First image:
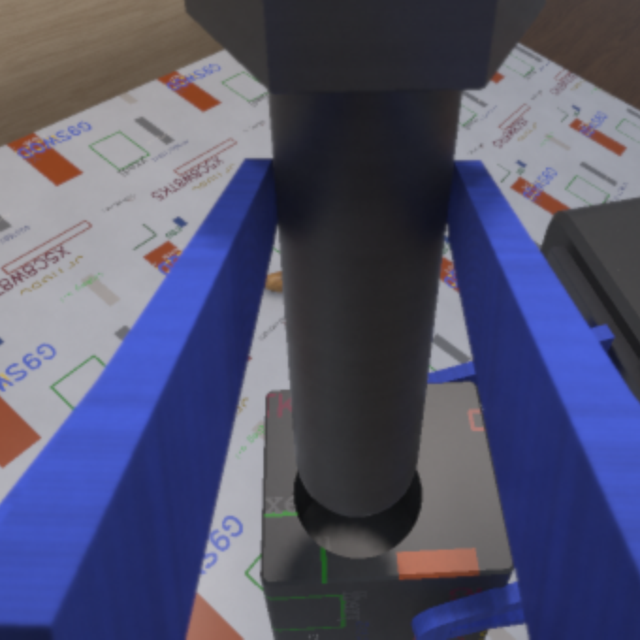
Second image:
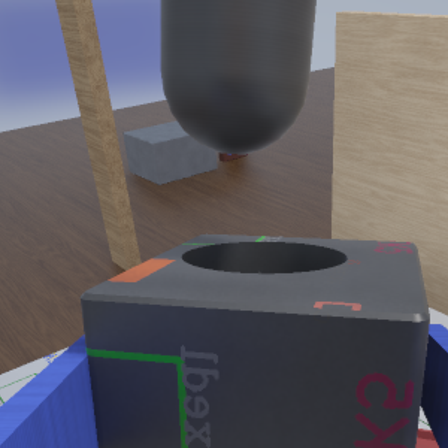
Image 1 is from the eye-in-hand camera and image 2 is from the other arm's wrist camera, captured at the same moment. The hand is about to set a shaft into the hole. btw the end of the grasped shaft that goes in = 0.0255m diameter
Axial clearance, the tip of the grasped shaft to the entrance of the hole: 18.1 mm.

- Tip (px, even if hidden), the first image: [355, 481]
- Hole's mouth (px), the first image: [357, 490]
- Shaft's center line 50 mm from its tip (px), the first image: [359, 330]
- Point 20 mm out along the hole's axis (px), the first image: [358, 449]
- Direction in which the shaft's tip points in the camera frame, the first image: [0.00, 0.78, 0.63]
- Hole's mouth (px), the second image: [264, 255]
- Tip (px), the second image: [232, 153]
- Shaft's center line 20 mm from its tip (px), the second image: [237, 26]
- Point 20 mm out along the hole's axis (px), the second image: [265, 142]
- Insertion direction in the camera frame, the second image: [-0.01, 0.93, 0.36]
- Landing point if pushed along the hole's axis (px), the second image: [233, 253]
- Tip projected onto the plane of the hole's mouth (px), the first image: [355, 516]
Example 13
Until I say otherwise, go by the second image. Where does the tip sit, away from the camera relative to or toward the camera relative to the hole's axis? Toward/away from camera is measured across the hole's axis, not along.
Away
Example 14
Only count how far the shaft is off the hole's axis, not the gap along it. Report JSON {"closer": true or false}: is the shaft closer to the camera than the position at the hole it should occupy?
{"closer": false}
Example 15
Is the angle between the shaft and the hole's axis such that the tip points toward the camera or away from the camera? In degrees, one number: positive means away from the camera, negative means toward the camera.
+1
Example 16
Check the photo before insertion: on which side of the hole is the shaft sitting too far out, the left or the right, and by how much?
The left, 5.9 mm
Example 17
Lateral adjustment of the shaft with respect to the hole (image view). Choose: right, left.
Right
